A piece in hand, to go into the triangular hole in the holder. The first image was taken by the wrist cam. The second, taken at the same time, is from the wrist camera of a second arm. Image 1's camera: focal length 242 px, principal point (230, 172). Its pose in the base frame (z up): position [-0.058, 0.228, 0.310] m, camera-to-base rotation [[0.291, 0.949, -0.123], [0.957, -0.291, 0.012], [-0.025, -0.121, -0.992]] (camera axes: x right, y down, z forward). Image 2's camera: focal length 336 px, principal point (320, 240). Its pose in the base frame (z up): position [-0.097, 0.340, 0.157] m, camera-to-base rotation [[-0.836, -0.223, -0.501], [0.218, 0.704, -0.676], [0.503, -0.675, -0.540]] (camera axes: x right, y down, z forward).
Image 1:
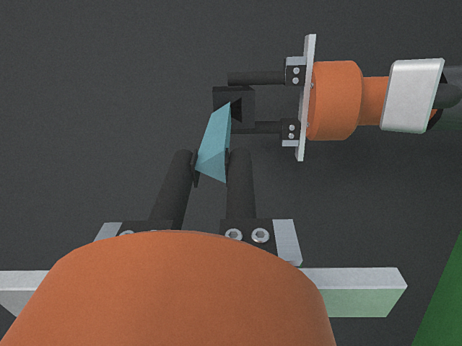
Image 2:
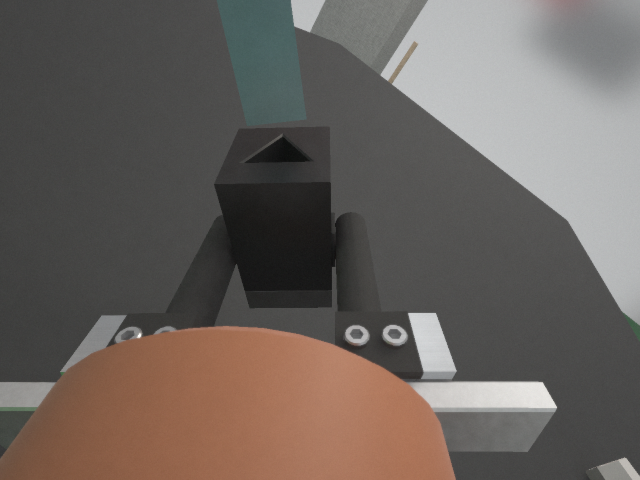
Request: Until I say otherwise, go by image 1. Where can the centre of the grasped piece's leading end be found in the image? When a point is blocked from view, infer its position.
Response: (224, 113)

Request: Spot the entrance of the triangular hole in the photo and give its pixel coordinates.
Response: (234, 110)

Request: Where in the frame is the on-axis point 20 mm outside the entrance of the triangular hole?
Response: (236, 115)

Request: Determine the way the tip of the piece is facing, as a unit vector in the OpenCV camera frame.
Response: [0.03, -0.49, 0.87]

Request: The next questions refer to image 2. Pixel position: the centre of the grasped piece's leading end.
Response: (278, 117)

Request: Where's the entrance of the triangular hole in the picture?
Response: (278, 151)

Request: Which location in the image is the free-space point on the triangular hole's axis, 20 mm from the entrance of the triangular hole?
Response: (270, 83)

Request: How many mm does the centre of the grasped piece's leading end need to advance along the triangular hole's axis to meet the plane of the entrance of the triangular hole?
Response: 7.2 mm

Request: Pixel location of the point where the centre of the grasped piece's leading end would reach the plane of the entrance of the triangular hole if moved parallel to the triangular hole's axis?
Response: (280, 138)

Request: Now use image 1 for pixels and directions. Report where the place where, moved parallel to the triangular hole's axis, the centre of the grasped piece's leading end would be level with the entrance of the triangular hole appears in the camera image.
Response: (223, 111)

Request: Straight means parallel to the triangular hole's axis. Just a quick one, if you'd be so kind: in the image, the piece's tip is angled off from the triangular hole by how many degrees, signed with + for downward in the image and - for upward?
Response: -5°

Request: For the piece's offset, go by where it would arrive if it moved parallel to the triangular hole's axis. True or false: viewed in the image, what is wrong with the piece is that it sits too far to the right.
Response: False

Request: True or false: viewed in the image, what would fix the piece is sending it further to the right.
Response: True

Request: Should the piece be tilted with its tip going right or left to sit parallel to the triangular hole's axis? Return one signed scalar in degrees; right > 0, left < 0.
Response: -5

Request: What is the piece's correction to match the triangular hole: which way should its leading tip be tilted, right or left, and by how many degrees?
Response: Left, 5 degrees

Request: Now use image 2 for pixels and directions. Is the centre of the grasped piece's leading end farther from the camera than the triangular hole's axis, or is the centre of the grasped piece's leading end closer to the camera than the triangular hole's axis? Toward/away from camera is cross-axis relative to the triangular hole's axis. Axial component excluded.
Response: farther

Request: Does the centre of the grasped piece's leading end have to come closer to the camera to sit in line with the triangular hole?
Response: yes
